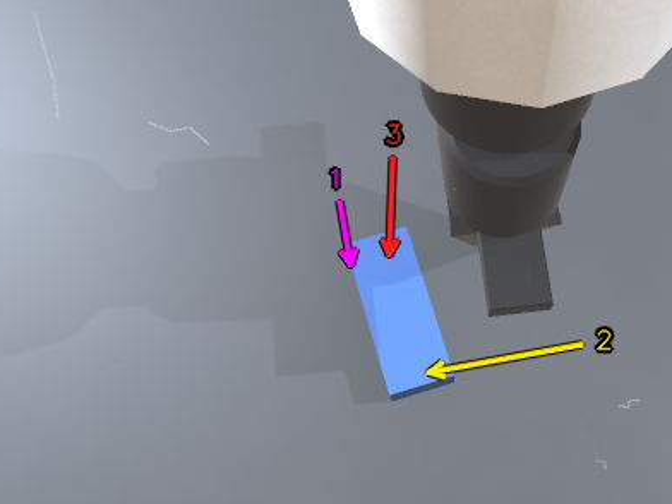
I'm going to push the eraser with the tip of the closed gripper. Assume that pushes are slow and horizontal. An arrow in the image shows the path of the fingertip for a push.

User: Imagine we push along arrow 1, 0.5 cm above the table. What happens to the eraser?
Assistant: It slides, and turns counterclockwise by about 5° (seen from above).
